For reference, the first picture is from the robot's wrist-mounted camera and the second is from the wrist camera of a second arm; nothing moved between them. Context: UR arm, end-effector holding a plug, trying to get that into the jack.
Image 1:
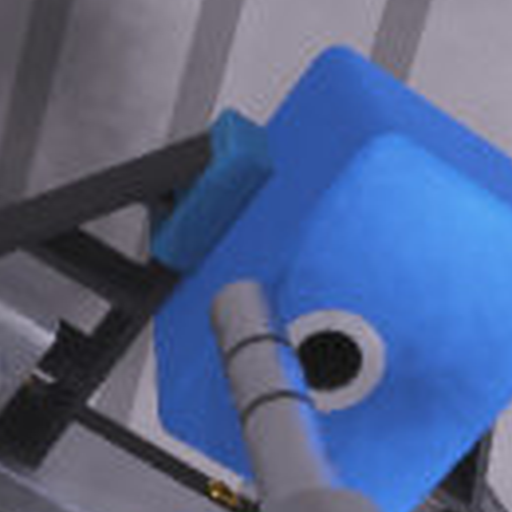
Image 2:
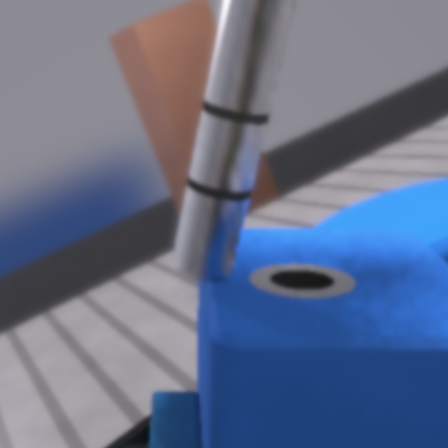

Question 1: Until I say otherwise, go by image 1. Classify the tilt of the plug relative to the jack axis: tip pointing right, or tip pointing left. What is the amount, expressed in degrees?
Left, 3°
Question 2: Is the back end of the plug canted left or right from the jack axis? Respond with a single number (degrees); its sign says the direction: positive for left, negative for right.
-3
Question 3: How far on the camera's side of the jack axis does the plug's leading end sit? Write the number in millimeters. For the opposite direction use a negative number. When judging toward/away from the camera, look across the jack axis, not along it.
8
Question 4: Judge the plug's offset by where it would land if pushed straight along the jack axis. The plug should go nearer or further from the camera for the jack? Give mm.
Further, 8 mm.
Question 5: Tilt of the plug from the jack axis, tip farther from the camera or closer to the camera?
Closer
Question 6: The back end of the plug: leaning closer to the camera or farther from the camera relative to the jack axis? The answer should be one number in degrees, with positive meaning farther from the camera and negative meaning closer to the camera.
11
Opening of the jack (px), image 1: (327, 361)
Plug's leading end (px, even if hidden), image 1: (241, 303)
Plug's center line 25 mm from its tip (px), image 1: (301, 493)
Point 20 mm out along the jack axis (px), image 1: (362, 478)
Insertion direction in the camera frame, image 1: [0.03, -0.41, 0.91]
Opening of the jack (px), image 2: (302, 280)
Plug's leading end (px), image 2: (200, 272)
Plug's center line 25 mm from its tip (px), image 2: (255, 23)
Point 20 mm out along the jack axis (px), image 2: (312, 79)
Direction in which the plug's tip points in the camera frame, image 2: [-0.18, 0.91, 0.36]
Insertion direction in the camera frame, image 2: [0.00, 0.96, 0.29]
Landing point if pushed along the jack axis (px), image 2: (200, 278)
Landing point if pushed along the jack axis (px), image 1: (240, 300)
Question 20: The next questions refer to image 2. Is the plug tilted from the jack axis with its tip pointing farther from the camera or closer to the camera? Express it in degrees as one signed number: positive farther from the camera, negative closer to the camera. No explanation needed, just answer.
4
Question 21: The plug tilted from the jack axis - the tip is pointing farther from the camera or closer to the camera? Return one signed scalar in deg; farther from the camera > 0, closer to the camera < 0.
4
